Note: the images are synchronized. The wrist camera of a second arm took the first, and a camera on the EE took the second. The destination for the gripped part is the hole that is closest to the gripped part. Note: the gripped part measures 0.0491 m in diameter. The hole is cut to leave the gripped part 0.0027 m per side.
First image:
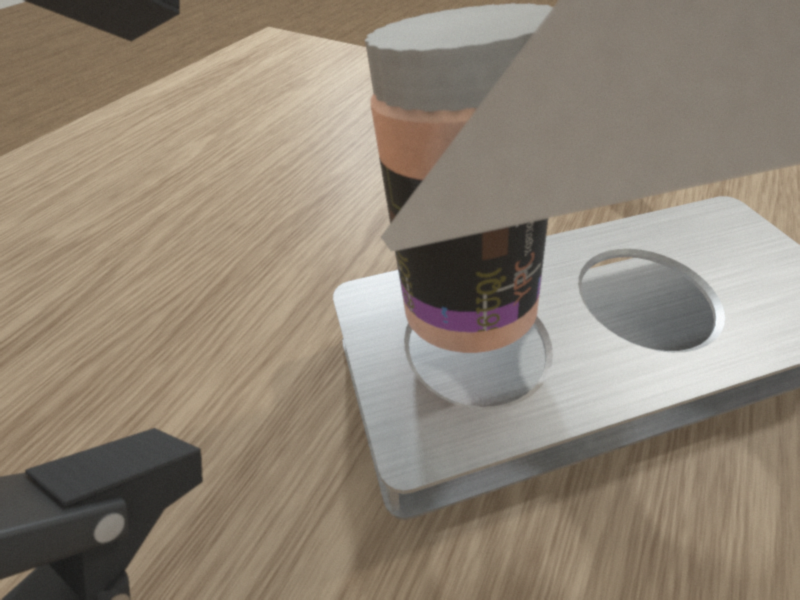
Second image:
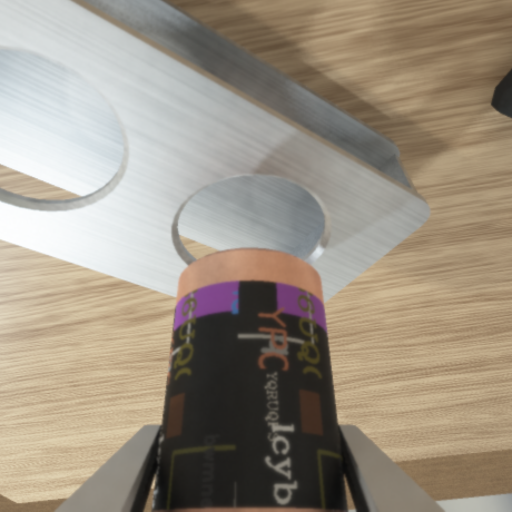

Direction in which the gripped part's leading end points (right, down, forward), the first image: [0.13, 0.74, 0.66]
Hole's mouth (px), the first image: x=477, y=341
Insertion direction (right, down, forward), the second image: [-0.04, -0.64, 0.77]
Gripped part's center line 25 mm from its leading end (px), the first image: x=468, y=253
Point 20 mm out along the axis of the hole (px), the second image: x=254, y=280
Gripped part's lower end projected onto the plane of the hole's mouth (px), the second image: x=248, y=247

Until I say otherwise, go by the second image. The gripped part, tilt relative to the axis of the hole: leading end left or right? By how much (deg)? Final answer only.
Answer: 3° right
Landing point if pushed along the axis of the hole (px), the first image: x=465, y=330
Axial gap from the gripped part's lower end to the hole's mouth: 15.2 mm
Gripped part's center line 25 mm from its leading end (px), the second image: x=249, y=354

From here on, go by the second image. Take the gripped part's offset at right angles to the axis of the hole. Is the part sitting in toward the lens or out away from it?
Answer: out
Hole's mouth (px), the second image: x=251, y=235
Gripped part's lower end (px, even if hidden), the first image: x=469, y=307
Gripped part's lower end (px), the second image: x=249, y=281

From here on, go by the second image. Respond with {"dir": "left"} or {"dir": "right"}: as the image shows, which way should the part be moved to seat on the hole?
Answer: {"dir": "right"}

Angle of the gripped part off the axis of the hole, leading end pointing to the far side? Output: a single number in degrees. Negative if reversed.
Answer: -10

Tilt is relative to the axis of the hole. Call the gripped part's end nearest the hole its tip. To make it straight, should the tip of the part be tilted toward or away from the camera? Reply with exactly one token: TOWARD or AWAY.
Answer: AWAY

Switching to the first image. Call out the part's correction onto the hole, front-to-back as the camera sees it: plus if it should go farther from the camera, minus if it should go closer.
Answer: -4.0 mm

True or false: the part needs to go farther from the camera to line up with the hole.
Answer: False
